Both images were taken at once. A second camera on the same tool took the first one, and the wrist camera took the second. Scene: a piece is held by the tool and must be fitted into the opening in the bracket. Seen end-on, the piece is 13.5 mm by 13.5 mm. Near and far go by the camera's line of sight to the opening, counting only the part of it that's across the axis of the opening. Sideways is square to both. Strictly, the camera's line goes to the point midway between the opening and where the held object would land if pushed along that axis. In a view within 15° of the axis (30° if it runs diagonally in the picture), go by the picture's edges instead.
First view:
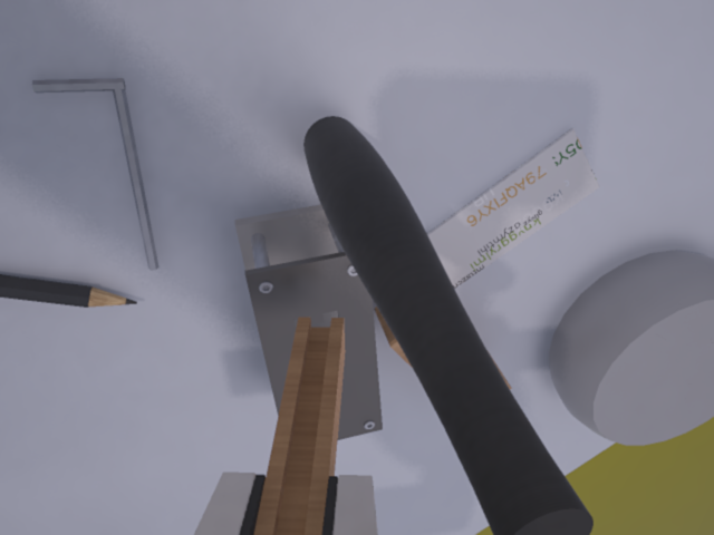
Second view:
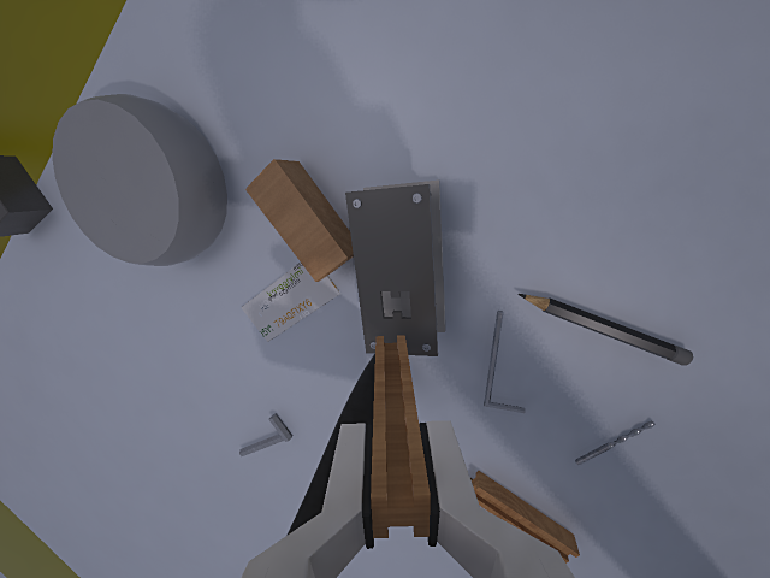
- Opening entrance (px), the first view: (319, 332)
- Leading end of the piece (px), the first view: (322, 334)
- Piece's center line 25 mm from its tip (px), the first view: (313, 396)
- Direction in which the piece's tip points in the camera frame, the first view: [0.03, -0.55, 0.83]
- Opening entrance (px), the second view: (395, 305)
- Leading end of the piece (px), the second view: (390, 348)
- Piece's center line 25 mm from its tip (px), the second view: (392, 380)
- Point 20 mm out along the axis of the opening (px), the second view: (386, 321)
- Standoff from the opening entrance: 18.9 mm
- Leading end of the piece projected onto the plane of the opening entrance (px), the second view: (399, 331)
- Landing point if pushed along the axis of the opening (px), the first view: (312, 299)
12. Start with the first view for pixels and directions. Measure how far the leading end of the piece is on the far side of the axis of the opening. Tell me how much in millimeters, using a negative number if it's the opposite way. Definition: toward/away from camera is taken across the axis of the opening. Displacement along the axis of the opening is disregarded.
-14.4
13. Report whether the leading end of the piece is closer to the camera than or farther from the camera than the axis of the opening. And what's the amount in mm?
14.4 mm closer
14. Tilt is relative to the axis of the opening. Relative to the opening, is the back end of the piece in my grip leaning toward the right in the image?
No
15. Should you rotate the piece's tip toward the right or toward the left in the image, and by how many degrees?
Toward the left, 15.2°
